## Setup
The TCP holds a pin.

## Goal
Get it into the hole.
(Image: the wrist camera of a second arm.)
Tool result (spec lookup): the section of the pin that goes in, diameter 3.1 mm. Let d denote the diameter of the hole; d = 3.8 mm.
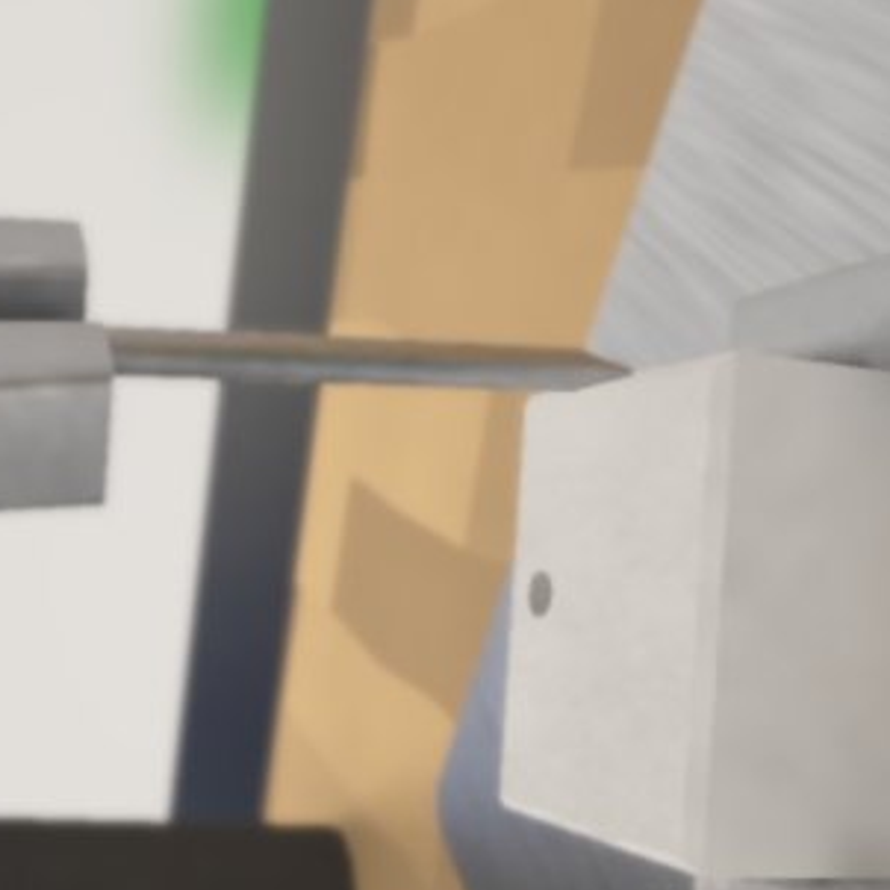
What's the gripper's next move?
Swing the pin's back end 4° toward the top of the picture, pivoting on its tip. Shift the pin 17.0 mm toward the bottom of the picture and 10.1 mm further from the camera. Then push it straight in.
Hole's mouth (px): (539, 593)
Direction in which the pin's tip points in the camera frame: [0.95, -0.01, 0.32]
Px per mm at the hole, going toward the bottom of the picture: 12.7
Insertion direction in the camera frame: [0.95, 0.06, 0.31]
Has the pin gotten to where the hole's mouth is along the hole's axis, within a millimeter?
Yes
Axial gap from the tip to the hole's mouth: 0.2 mm
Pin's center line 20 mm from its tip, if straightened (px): (369, 339)
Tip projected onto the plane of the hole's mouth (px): (634, 372)
